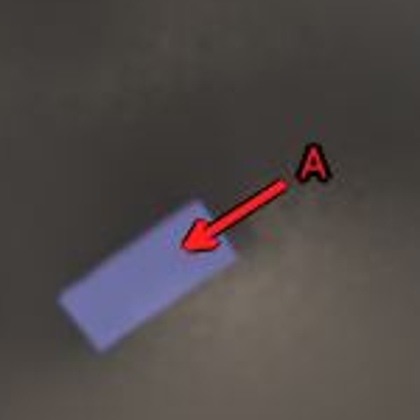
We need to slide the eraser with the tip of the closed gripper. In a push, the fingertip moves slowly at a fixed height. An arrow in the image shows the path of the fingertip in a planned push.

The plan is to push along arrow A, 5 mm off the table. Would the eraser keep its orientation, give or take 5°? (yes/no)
yes
